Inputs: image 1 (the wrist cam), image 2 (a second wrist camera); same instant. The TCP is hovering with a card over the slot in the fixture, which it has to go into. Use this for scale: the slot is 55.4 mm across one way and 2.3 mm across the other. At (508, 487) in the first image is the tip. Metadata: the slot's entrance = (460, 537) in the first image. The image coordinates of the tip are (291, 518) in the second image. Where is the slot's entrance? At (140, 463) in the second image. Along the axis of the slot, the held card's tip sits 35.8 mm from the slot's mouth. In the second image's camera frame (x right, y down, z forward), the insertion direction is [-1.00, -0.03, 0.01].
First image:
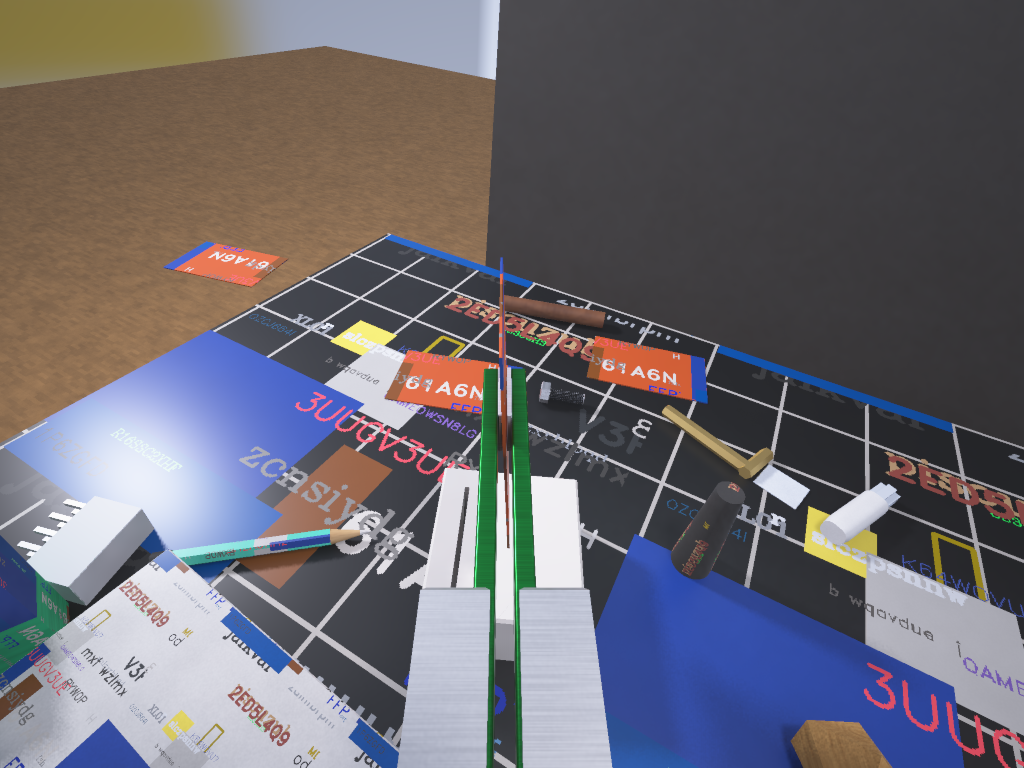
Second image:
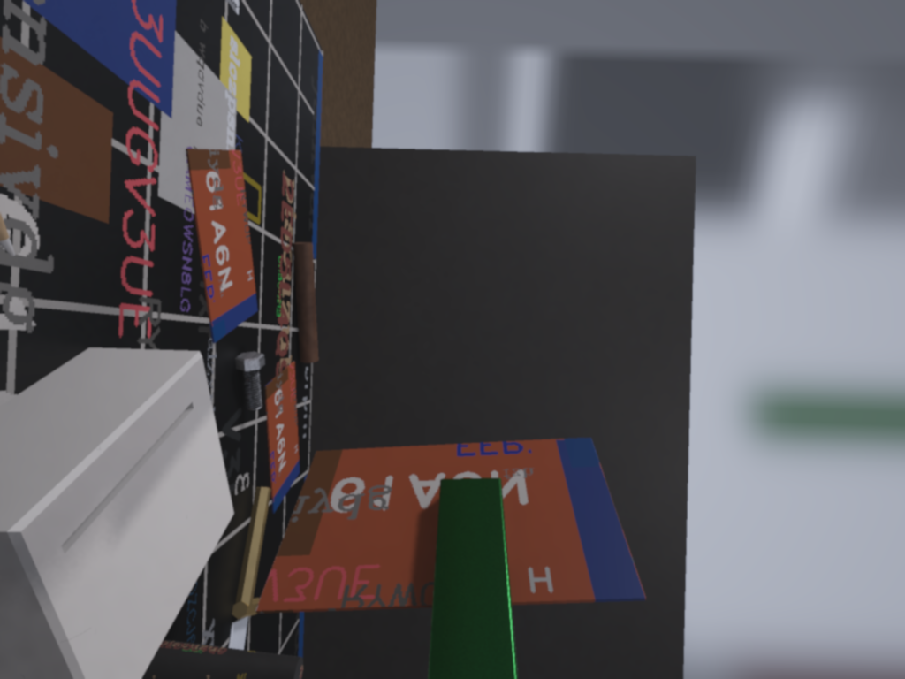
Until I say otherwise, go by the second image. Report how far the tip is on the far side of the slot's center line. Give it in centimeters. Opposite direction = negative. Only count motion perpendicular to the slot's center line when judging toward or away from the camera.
1.35

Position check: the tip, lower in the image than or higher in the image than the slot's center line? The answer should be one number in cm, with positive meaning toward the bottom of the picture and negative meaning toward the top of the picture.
1.24

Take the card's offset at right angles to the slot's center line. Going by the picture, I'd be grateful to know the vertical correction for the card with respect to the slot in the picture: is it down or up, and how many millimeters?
Up, 12.4 mm

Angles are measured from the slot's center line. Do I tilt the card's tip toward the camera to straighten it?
Yes.

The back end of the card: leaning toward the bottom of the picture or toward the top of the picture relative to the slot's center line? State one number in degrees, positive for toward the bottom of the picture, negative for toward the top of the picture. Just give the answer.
-4

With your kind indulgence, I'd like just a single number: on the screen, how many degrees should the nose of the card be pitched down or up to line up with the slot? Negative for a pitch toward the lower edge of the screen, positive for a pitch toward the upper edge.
+4°

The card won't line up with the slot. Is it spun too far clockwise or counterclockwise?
It's spun 3° too far counterclockwise.

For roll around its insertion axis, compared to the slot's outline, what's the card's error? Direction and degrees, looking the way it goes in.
Counterclockwise 3°
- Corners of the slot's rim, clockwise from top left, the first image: (464, 487), (469, 487), (454, 598), (448, 597)
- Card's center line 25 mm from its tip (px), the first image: (506, 444)
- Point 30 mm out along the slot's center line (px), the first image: (461, 495)
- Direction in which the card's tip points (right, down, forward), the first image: [0.03, 0.76, 0.65]
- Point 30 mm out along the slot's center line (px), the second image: (258, 467)
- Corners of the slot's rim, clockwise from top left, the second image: (192, 401), (193, 408), (65, 553), (61, 545)
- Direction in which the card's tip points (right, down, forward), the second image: [-1.00, 0.06, 0.05]
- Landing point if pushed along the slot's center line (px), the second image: (159, 513)
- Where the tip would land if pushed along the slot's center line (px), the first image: (501, 538)

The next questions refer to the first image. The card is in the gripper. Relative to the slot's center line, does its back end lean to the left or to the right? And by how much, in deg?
6° left

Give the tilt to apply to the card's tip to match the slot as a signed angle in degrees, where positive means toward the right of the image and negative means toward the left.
-6°

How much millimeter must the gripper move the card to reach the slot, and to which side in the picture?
18.3 mm to the left
